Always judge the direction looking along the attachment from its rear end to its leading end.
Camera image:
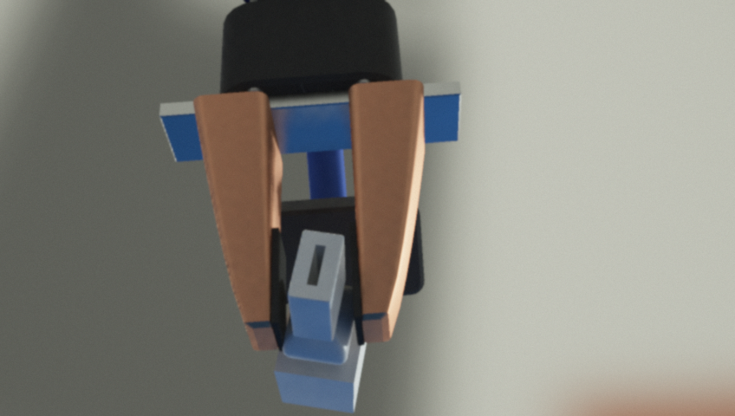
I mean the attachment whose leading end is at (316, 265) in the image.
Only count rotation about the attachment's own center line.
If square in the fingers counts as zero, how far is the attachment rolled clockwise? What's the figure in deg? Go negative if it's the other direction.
-12
